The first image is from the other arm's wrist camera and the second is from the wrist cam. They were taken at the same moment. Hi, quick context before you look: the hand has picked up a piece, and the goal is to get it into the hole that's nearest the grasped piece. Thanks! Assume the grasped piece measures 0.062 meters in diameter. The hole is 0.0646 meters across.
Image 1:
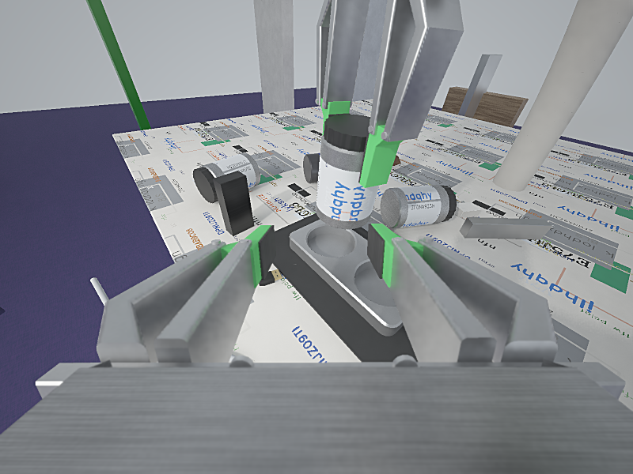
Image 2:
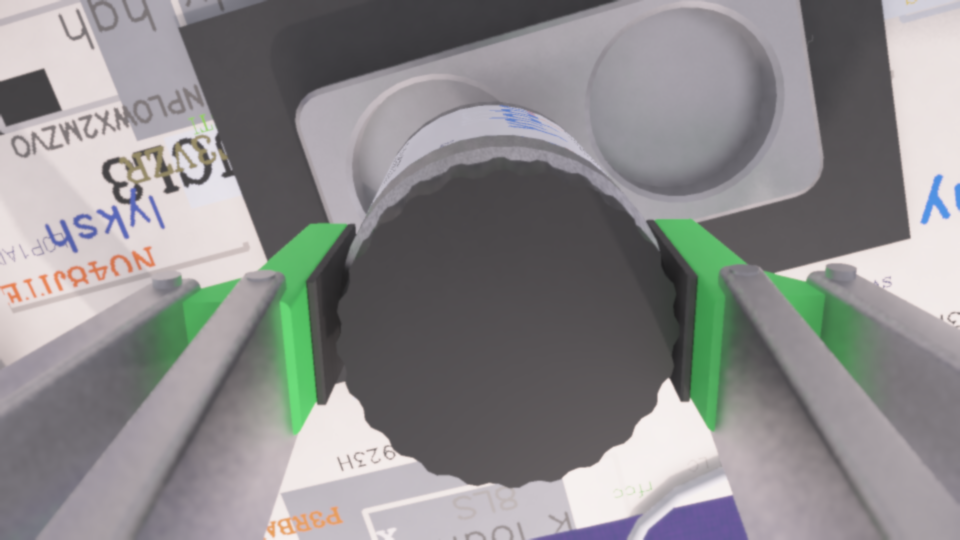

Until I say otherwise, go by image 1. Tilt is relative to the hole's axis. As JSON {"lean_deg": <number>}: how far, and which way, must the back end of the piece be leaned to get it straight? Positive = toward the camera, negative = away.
{"lean_deg": -1.9}

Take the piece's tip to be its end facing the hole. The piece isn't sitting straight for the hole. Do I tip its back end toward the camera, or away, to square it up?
Away

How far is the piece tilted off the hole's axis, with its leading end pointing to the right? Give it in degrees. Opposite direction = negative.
-1.5

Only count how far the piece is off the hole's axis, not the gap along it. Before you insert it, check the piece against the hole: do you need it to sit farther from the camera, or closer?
Farther

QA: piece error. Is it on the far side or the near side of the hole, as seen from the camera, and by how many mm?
Near side, 15.1 mm

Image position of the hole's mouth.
(331, 239)

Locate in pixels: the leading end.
(342, 212)

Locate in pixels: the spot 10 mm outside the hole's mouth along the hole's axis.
(332, 233)

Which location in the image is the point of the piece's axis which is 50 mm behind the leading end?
(350, 172)

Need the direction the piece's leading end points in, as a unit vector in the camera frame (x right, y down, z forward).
[-0.07, 0.73, 0.68]

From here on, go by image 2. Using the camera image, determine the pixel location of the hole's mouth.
(441, 172)

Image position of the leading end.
(490, 210)

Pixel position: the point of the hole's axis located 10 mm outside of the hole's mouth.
(439, 178)

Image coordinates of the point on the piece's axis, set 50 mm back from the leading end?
(497, 261)

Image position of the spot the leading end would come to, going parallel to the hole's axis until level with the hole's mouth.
(491, 173)

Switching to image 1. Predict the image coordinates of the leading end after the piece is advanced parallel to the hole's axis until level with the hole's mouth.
(337, 247)
